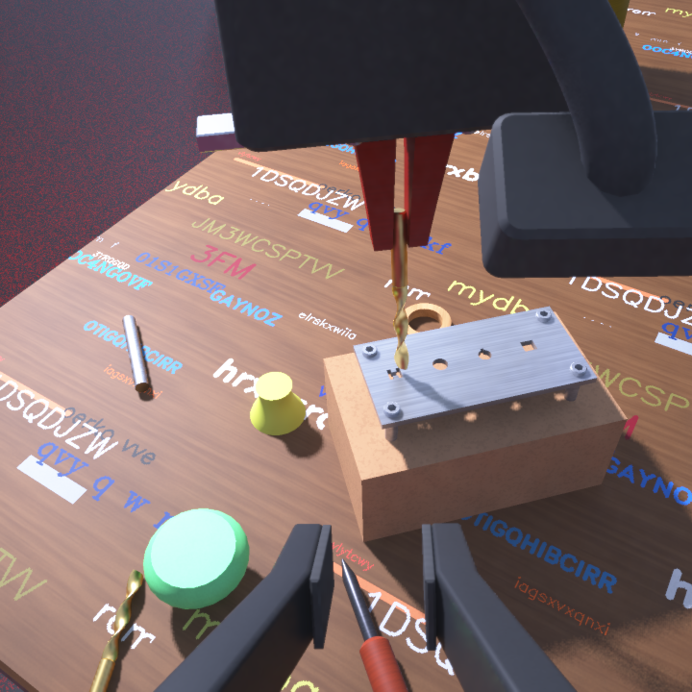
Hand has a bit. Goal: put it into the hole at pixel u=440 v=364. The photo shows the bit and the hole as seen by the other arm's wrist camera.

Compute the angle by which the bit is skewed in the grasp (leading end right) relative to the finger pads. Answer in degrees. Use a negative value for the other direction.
-1
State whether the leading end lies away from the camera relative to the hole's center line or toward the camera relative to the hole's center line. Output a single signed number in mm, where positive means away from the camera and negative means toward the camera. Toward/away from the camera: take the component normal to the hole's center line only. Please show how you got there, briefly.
Leading end at (401, 366), hole at (440, 364)
Gap along the axis ≈ 3.5 mm
Pushed straight in, it lands at (401, 372)
Its miss has a component of 11.2 px toward the camera
Scale that way ≈ 1.84 px/mm
Offset = 11.2 / 1.84 = 6.1 mm
Answer: -6.1
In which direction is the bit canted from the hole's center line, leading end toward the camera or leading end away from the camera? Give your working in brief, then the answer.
If it were straight, the bit would be seen about 43° from end-on
It's seen about 59° from end-on
Its top leans 59 - 43 = 16° away from the camera, so its leading end points toward the camera
Answer: Toward
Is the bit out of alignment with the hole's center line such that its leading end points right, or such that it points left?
Right
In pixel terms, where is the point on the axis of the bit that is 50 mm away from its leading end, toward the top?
(399, 248)
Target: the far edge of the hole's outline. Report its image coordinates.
(440, 358)
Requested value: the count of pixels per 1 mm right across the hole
2.5
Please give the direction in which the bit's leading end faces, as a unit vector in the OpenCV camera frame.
[0.06, 0.87, 0.49]
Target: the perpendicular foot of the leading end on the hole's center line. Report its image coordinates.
(440, 358)
